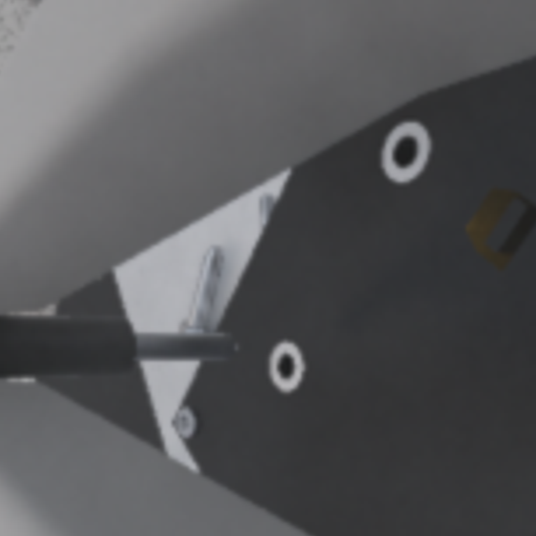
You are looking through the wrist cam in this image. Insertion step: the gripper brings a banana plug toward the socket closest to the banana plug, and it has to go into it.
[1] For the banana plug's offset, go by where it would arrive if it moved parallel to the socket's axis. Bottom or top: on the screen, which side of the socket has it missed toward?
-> top
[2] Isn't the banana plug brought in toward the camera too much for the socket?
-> Yes
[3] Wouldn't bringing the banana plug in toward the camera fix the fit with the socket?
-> No
